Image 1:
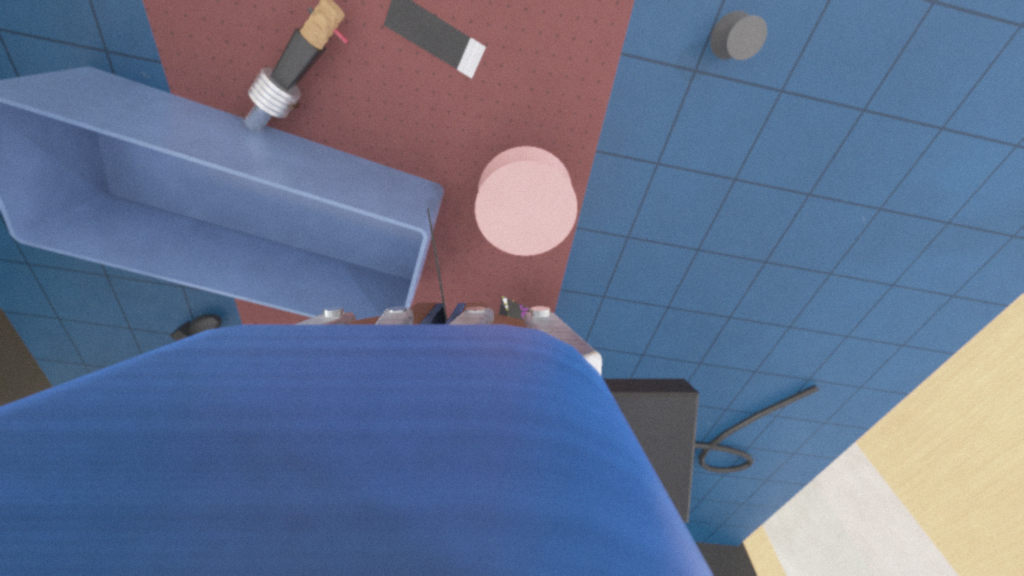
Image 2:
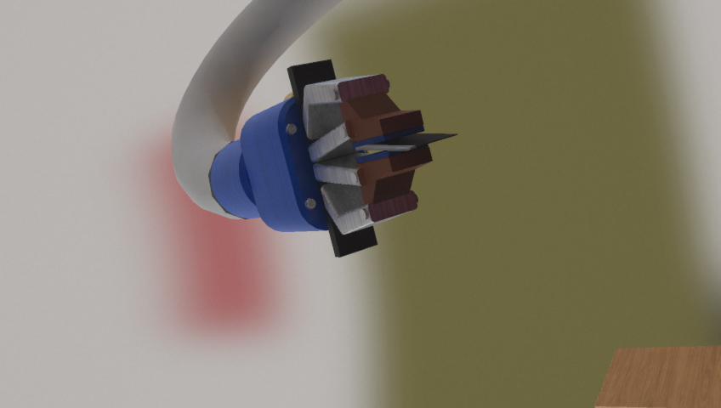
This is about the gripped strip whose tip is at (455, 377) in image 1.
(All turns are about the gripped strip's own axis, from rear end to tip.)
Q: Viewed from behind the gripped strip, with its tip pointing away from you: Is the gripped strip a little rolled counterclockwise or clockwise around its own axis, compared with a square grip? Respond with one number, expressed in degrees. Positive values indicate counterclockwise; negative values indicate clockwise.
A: 14

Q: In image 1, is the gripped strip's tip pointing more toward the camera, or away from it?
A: Away
